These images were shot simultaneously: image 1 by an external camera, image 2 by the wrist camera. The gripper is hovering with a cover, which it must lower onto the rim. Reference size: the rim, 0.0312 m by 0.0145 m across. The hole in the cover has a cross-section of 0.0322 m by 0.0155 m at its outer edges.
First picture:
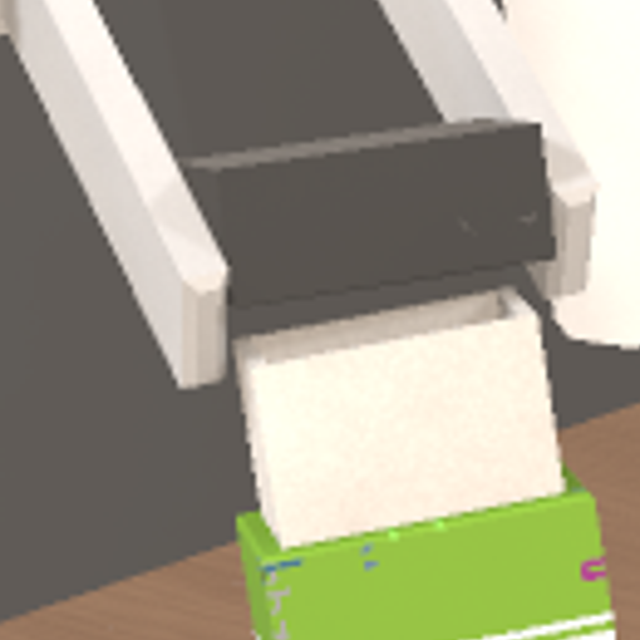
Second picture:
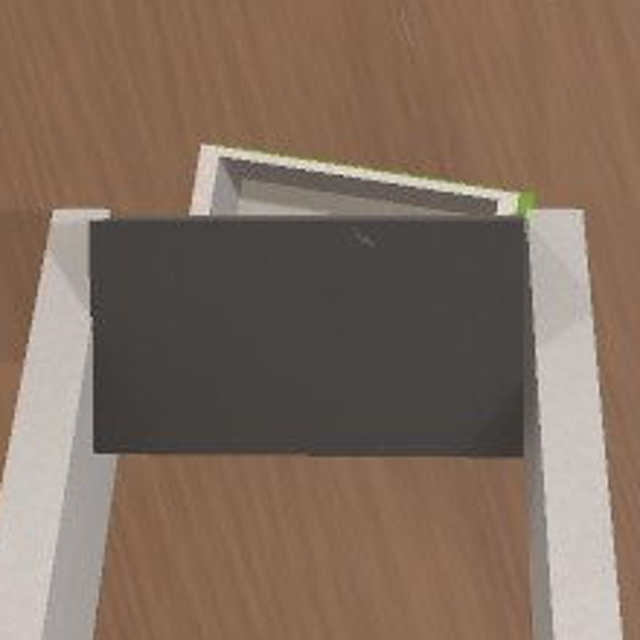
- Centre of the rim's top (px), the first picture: [383, 327]
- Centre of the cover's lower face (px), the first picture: [370, 278]
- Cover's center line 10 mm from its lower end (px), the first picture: [358, 188]
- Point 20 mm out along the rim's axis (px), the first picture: [354, 148]
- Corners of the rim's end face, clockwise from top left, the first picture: [232, 339], [511, 287], [537, 314], [251, 369]
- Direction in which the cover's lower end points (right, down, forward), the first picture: [0.11, 0.98, 0.15]
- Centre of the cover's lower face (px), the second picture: [327, 321]
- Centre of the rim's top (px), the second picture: [348, 242]
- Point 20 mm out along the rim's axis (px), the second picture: [336, 224]
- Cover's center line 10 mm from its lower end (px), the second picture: [313, 332]
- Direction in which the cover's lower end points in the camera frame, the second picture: [0.08, -0.06, 1.00]
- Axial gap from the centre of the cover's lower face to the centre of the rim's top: 3.7 mm
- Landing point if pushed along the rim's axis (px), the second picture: [330, 322]
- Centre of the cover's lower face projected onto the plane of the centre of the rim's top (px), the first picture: [375, 311]

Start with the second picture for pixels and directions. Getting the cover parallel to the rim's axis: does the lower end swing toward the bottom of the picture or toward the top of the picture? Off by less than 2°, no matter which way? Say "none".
Down

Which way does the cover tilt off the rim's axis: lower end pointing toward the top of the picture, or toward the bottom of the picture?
Up

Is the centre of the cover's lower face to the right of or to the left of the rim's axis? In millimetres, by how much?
Left, 1.7 mm

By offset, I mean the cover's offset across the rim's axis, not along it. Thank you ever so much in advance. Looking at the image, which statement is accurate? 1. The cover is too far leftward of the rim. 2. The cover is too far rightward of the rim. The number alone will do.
1

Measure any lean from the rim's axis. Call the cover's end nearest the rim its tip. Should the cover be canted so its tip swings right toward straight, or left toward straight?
Left

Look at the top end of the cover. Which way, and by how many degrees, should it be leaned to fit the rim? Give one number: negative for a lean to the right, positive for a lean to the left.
-3.9°

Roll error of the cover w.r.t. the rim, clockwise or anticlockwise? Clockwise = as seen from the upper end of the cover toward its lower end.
Anticlockwise

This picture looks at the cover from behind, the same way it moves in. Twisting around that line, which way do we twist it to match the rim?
Clockwise.

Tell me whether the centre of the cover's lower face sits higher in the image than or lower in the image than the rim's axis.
Lower

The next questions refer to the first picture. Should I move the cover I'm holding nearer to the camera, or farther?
I should move it nearer.

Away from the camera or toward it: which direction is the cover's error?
Away from the camera.
